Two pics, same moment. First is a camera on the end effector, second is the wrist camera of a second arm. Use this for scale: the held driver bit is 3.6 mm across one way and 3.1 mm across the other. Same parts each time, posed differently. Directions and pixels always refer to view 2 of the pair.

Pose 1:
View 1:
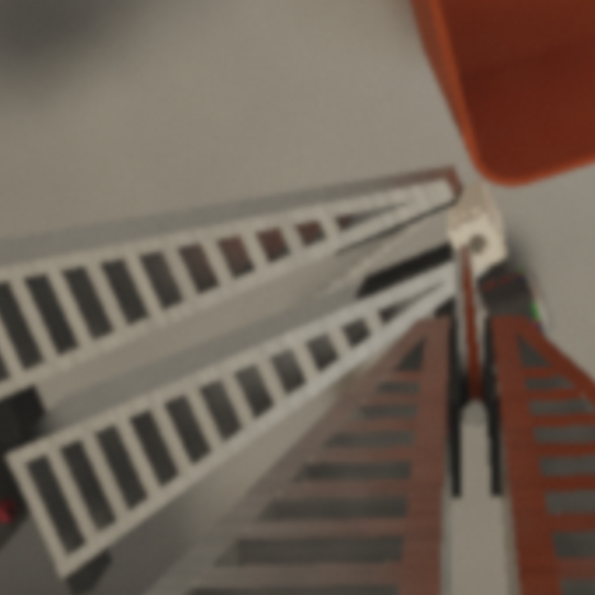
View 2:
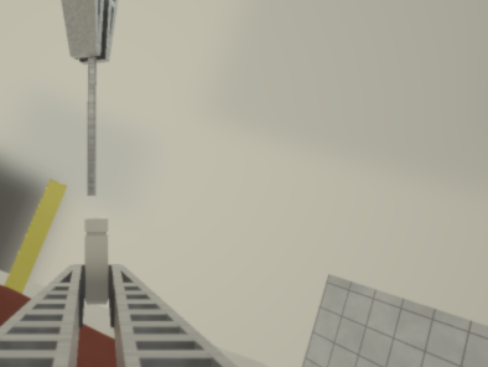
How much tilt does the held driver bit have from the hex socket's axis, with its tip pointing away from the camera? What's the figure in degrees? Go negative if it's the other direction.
-1

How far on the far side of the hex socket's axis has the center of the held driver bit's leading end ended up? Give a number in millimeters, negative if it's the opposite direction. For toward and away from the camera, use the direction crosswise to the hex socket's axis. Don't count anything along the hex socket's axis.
-2
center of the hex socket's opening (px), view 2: x=96, y=217
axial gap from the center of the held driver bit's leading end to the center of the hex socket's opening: 9 mm

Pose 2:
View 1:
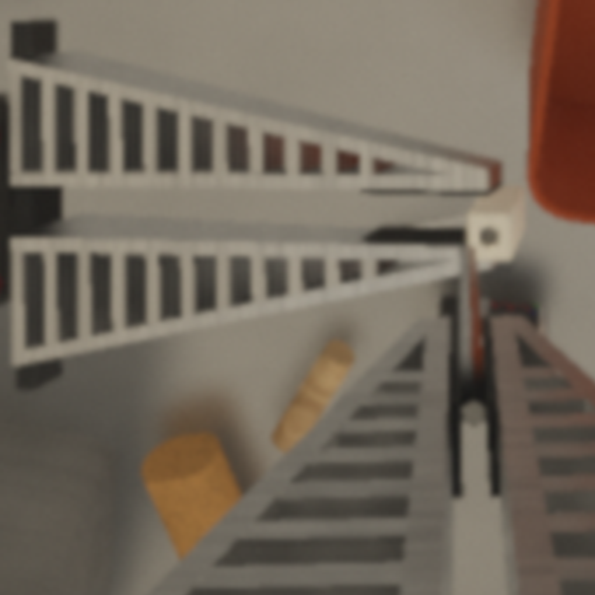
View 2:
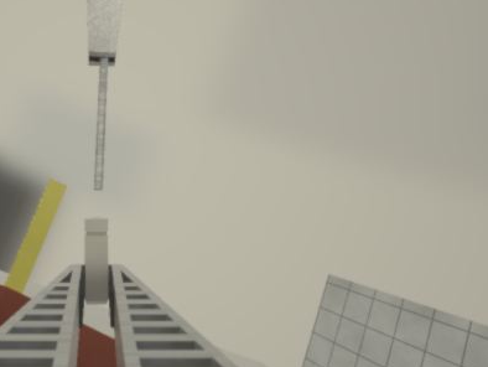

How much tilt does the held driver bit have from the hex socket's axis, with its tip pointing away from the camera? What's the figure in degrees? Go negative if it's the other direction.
-8

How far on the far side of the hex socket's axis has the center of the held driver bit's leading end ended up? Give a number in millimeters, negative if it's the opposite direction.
-3
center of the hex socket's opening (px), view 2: x=96, y=217
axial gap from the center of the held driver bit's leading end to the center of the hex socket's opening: 11 mm
